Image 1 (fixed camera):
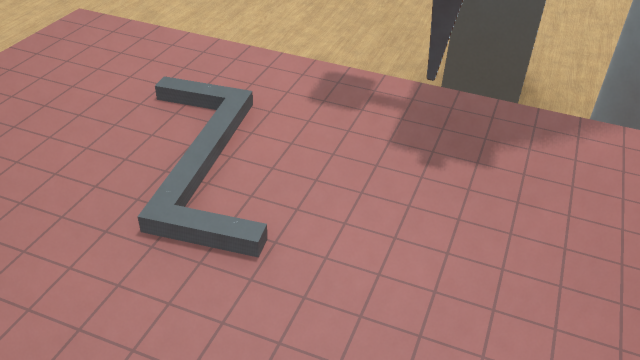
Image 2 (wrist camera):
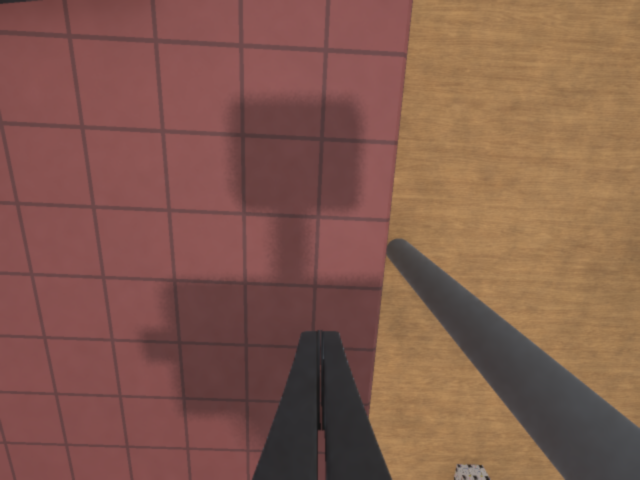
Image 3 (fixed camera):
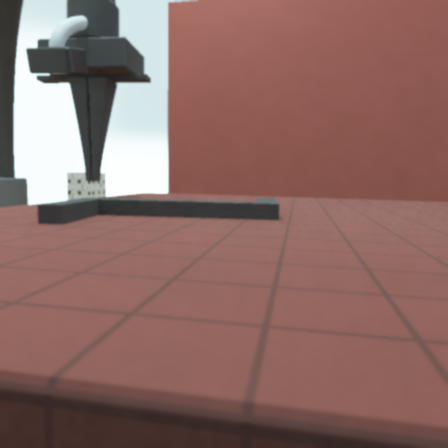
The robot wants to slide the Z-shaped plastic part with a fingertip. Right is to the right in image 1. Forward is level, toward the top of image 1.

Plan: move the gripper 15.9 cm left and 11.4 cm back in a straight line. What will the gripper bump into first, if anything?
Nothing
